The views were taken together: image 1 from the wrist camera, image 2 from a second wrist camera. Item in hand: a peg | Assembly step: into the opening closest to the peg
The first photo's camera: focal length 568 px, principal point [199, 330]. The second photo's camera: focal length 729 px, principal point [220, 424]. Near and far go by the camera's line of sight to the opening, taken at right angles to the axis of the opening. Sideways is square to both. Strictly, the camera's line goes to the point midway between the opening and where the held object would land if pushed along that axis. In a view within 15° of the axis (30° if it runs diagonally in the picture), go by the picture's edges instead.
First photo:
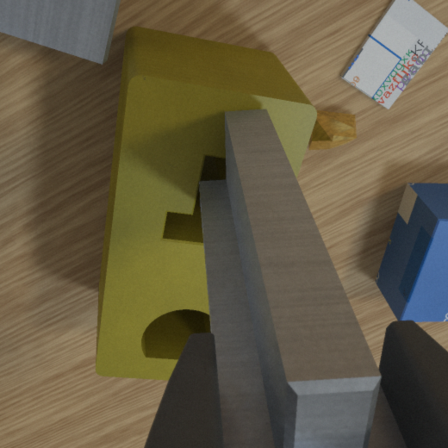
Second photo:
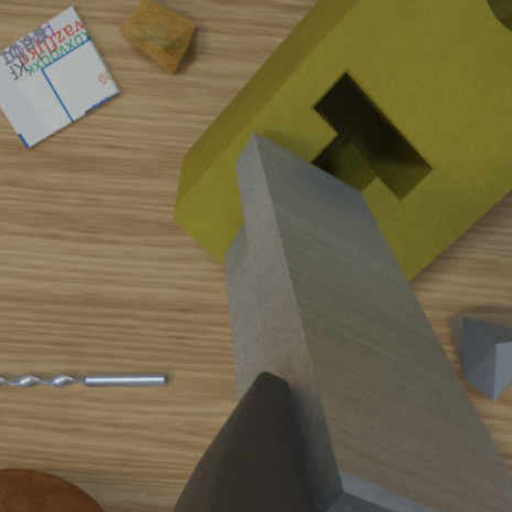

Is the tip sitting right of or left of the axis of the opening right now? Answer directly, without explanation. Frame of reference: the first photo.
right

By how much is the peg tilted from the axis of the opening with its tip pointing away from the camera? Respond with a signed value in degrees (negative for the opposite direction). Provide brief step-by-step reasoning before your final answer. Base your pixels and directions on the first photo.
If it were straight, the peg would be seen about 26° from end-on
It's seen about 21° from end-on
Its tail end leans 26 - 21 = 5° closer to the camera, so its tip points farther from the camera
Answer: 5

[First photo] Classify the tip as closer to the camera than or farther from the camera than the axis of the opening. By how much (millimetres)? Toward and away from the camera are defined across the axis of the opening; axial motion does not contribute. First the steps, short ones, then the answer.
The first photo: tip at [245, 157], opening at [216, 204]
The second photo: tip at [275, 214], opening at [341, 173]
Let g be the gap along the axis, d the offset away from the first photo's camera, and s the offset to the right in the first photo
s ≈ 12.7 mm
In the first photo it looks -10.5 mm out along the axis: 0.49 g + 0.87 d - 0.06 s = -10.5
In the second photo it looks -0.6 mm out along the axis: 0.28 g - 0.66 d - 0.7 s = -0.6
Solving: g = 1.4 mm, d = -12.0 mm
Answer: closer, 12.0 mm

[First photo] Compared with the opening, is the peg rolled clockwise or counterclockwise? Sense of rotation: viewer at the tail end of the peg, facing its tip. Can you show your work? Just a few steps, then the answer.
Across its tip, its midline runs from [201, 160] to [288, 155]
Matched to the opening, that would run from [202, 150] to [286, 165]
So it's rolled about 14° counterclockwise
Answer: counterclockwise

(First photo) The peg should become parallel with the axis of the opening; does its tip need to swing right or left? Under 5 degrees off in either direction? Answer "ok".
ok
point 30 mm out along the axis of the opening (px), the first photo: [231, 256]
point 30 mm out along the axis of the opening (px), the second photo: [363, 211]
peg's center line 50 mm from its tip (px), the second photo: [301, 320]
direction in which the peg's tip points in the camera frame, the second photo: [-0.04, -0.61, 0.79]
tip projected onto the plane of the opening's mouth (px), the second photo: [274, 212]
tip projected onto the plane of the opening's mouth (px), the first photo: [244, 156]

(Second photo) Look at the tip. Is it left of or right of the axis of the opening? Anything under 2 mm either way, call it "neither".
left

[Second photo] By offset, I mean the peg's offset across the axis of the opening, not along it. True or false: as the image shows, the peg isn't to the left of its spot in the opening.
False

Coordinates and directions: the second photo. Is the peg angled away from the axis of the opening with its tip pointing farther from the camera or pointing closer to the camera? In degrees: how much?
closer, 5 degrees

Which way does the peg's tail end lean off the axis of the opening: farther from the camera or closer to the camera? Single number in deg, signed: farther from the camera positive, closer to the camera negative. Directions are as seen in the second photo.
5
